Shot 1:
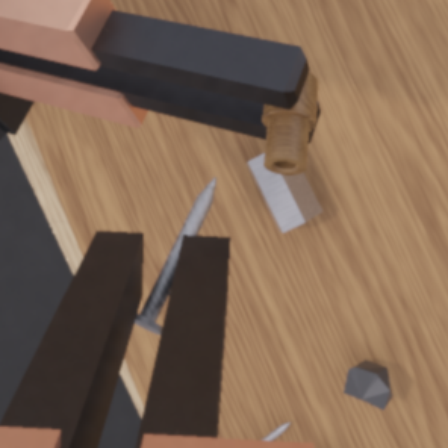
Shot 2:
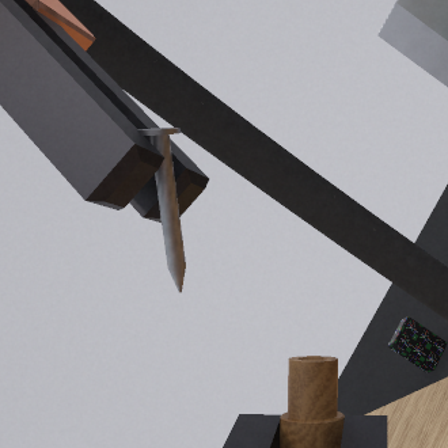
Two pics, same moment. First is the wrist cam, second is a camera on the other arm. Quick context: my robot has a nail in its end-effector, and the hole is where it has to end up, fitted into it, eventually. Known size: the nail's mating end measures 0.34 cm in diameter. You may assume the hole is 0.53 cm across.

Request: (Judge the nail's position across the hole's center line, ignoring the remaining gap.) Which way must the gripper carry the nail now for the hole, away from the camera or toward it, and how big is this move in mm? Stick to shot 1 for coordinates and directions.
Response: Away from the camera, 22.2 mm.
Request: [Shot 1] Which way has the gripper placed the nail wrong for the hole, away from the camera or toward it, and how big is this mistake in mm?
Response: Toward the camera, 22.2 mm.
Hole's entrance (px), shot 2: (313, 358)
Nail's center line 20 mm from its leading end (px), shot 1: (171, 268)
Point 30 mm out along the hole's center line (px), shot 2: (315, 214)
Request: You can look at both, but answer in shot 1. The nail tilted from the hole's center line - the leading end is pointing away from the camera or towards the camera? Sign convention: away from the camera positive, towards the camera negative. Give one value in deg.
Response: -1
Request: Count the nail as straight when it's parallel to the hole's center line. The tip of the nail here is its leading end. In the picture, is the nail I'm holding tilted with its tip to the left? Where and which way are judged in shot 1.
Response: No
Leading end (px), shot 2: (180, 292)
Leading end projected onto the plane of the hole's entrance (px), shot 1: (224, 118)
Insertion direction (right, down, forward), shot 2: [-0.01, 1.00, -0.04]
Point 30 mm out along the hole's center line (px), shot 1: (272, 294)
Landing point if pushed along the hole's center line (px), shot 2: (178, 362)
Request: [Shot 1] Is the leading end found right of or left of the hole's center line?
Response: Left
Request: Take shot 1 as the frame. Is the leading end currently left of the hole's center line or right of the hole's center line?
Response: Left
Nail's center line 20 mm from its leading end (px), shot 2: (166, 190)
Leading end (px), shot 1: (215, 177)
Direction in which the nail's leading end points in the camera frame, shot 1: [0.40, -0.78, 0.48]
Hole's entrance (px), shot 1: (284, 166)
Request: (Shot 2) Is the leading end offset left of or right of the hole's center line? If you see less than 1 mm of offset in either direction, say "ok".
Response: Left
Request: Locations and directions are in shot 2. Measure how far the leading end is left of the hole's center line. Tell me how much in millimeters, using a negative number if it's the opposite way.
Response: 26.4
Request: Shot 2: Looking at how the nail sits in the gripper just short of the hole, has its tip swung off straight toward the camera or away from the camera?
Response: Its tip has swung 16° away from the camera.
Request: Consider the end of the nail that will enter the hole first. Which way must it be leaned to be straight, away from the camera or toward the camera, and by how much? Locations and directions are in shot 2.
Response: Toward the camera, 16°
